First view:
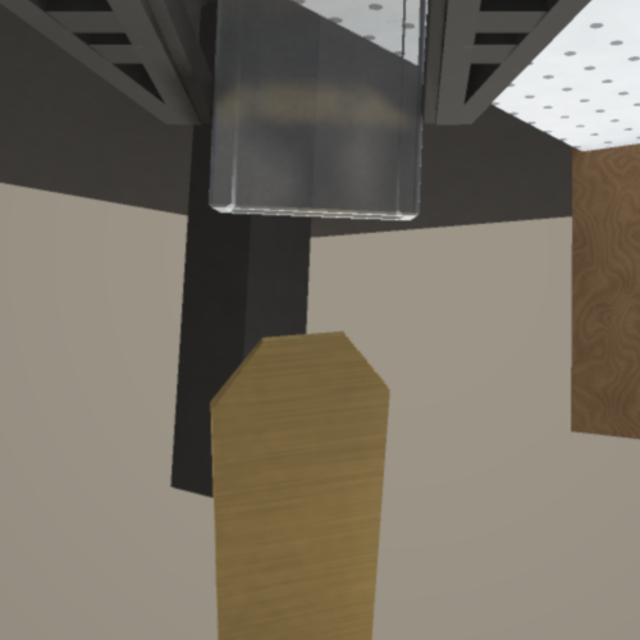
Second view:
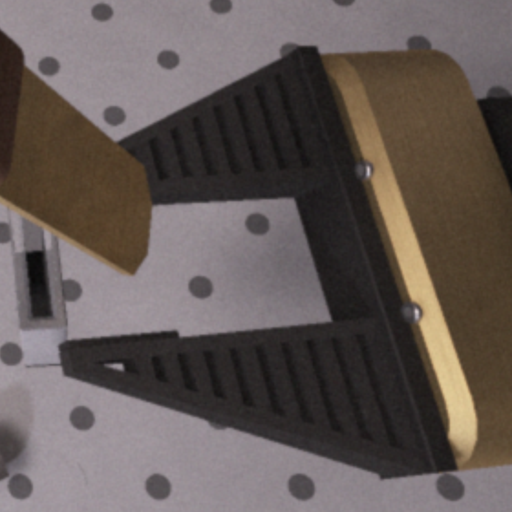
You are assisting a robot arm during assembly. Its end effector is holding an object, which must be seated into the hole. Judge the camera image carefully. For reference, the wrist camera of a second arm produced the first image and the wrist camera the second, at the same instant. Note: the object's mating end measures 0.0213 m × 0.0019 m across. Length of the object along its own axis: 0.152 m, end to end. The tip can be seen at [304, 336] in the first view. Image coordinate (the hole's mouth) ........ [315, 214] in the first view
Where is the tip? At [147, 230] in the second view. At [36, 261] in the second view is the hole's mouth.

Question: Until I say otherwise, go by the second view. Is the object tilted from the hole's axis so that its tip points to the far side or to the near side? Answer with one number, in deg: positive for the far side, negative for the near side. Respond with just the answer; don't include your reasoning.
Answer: 5

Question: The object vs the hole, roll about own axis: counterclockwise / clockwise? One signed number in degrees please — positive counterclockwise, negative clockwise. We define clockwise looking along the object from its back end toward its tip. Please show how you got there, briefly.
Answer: Across its tip, its midline runs from [145, 254] to [150, 206]
Matched to the hole, that would run from [151, 253] to [144, 207]
So it's rolled about 14° clockwise
Answer: -14

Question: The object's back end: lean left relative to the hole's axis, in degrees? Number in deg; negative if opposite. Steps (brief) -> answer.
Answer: Tip at [147, 230]
50 mm back along its center line: [46, 157]
If it were straight, that would be at [174, 136]
The difference has a component of 124.4 px left
At about 6.71 px/mm, that's 124.4 / 6.71 = 18.5 mm
Its back end leans asin(18.5 / 50) = 22° that way, so its tip points right
Answer: 22

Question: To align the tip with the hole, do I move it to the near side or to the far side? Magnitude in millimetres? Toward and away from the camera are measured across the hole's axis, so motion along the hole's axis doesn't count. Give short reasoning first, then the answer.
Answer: The second view: tip at [147, 230], hole at [36, 261]
The first view: tip at [304, 336], hole at [315, 214]
Let g be the gap along the axis, d the offset away from the second view's camera, and s the offset to the right in the second view
s ≈ 20.9 mm
In the second view it looks 5.4 mm out along the axis: 0.26 g + 0.95 d - 0.17 s = 5.4
In the first view it looks 14.2 mm out along the axis: 1.0 g - 0.02 d - 0.07 s = 14.2
Solving: g = 15.8 mm, d = 5.1 mm
Answer: 5.1 mm to the near side

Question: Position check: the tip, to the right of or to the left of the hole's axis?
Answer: Right
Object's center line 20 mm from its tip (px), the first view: [300, 478]
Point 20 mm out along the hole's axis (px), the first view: [310, 351]
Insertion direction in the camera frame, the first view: [0.04, -1.00, 0.02]
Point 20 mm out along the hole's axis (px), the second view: [35, 235]
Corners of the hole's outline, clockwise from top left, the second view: [20, 209], [40, 207], [53, 315], [31, 316]
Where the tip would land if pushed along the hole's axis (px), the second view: [141, 251]
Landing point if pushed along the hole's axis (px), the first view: [309, 199]
